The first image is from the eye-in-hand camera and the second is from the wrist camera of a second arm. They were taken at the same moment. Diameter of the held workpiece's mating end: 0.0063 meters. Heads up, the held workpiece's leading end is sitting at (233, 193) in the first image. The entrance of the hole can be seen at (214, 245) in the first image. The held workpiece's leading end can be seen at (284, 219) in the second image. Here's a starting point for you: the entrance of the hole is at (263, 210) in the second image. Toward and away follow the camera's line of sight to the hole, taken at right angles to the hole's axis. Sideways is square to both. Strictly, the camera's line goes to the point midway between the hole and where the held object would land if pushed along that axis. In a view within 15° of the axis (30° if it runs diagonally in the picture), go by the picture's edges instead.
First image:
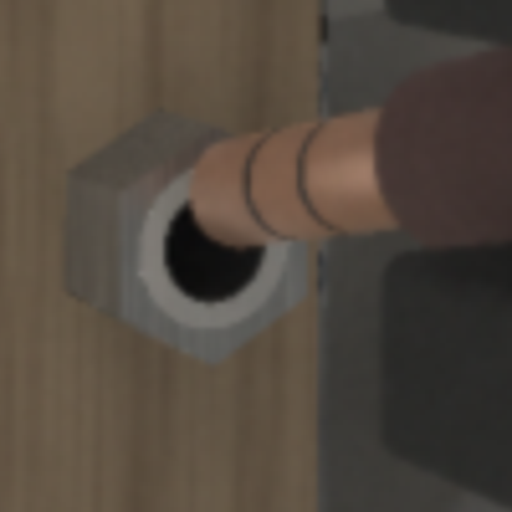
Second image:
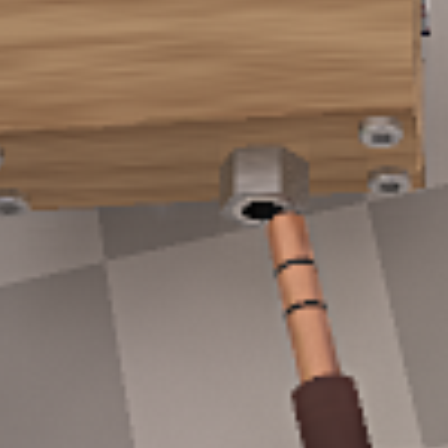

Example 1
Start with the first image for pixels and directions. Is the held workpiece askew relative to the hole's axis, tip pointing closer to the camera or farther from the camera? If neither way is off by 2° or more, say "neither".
Farther
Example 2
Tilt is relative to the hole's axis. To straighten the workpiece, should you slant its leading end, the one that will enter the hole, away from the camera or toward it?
toward
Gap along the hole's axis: 1.4 mm
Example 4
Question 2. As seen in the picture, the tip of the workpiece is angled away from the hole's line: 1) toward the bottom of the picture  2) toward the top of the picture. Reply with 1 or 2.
1
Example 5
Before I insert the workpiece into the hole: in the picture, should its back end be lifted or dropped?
Dropped
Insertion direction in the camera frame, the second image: [-0.07, -0.91, 0.42]
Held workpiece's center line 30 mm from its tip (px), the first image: (459, 156)
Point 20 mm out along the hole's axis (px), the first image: (375, 305)
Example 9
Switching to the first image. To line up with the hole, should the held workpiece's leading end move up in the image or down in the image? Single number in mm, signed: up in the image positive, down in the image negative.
-3.2
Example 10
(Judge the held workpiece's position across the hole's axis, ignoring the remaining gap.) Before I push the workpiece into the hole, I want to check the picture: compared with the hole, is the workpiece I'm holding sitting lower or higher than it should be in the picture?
higher
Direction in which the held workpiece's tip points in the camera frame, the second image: [-0.27, -0.85, 0.45]
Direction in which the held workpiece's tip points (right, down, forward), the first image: [-0.42, 0.23, 0.88]
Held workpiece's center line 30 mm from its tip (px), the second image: (323, 390)
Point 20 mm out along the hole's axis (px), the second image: (261, 329)
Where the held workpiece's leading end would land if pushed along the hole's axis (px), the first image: (223, 189)
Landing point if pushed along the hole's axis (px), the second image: (284, 211)
